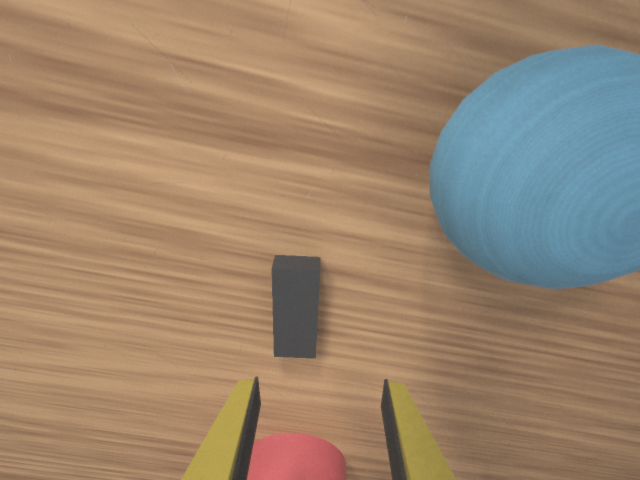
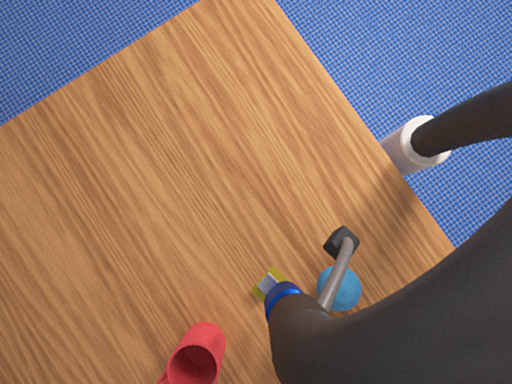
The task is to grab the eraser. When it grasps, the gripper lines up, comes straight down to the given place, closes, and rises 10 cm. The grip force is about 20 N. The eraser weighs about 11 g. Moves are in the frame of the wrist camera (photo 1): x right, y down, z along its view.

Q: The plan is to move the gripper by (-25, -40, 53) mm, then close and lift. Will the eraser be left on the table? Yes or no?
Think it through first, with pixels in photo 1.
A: Open fingertips: (225, 254) and (307, 256)
Their height above the table: 3 mm
Way in: a finger hits the eraser at (308, 269).
Answer: Yes

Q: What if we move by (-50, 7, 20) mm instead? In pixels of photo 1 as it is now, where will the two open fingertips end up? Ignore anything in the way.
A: (132, 386) and (235, 388)

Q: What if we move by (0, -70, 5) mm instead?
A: (262, 168) and (379, 170)

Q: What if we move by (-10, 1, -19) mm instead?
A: (208, 428) and (356, 431)

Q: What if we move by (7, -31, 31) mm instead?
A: (290, 280) and (385, 281)

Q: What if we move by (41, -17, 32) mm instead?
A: (374, 312) and (468, 314)

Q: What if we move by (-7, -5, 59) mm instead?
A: (266, 326) and (344, 328)

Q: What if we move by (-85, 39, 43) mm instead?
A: (83, 436) and (170, 438)

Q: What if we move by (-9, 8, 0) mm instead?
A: (230, 416) and (353, 419)
